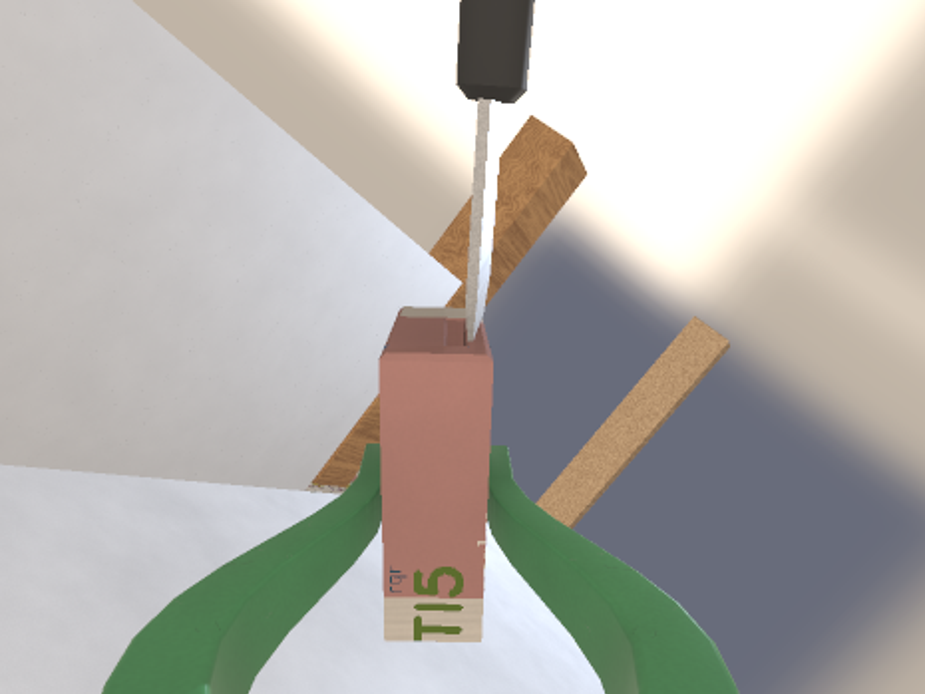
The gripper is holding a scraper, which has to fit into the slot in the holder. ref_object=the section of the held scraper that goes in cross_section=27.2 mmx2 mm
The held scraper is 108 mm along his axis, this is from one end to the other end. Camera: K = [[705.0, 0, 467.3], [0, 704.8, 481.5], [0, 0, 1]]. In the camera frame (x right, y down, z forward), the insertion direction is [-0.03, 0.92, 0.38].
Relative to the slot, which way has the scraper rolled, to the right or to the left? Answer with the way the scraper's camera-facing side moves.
left
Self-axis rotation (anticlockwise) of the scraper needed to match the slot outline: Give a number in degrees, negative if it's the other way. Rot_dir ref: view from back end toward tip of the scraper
8
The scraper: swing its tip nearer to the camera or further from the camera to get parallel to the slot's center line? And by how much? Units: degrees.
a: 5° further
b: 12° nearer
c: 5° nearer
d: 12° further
c
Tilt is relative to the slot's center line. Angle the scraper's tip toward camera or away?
toward
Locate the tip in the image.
(476, 326)
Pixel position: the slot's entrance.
(455, 330)
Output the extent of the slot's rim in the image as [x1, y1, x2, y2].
[446, 318, 466, 345]
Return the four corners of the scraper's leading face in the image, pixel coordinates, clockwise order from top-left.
(478, 313), (483, 313), (472, 341), (467, 340)
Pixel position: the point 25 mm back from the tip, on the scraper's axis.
(485, 191)
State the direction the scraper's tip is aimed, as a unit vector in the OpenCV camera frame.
[-0.06, 0.89, 0.46]
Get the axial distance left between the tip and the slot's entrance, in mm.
1.0
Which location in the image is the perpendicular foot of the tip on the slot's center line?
(455, 325)
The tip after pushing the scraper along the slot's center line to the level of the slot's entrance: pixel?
(475, 331)
